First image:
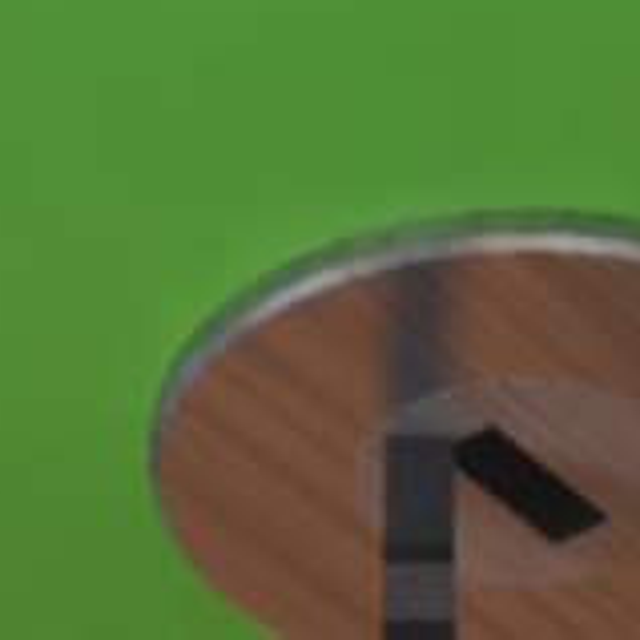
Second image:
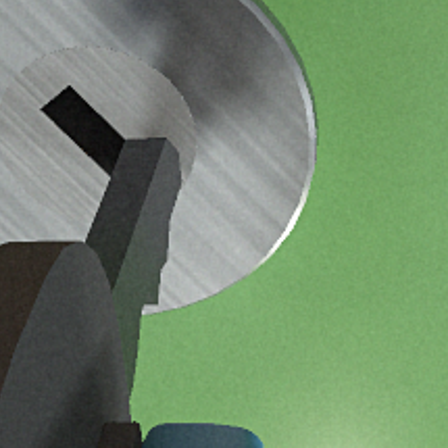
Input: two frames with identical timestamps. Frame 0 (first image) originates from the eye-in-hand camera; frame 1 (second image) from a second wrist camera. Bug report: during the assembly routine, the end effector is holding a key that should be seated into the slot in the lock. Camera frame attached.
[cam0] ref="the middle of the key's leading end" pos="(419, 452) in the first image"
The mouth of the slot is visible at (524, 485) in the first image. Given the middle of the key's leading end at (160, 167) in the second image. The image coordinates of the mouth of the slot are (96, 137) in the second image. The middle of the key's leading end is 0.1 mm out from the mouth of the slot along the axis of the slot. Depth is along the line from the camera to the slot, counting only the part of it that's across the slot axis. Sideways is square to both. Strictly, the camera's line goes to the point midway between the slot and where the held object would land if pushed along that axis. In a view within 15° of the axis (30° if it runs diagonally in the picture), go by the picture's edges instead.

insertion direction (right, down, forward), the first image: [0.00, -0.63, 0.78]
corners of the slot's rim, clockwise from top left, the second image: (39, 109), (69, 84), (152, 165), (122, 188)
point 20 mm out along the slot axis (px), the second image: (21, 309)
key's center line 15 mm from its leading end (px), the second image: (117, 293)
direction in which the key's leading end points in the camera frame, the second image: [0.05, -0.38, 0.92]
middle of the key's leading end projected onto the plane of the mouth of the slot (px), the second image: (161, 166)
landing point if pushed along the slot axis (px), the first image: (419, 449)

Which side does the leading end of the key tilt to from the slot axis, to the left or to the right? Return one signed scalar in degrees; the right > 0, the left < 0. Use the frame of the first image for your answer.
0

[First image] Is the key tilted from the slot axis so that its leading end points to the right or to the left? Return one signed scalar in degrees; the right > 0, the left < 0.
0

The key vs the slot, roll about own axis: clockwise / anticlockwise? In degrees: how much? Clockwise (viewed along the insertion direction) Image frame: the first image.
38° clockwise

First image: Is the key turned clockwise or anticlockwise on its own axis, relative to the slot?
clockwise

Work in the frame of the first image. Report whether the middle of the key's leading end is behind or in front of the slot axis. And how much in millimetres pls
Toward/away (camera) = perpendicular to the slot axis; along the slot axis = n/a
2.5 mm in front

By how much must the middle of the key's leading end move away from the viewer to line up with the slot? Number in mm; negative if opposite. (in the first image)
2.5
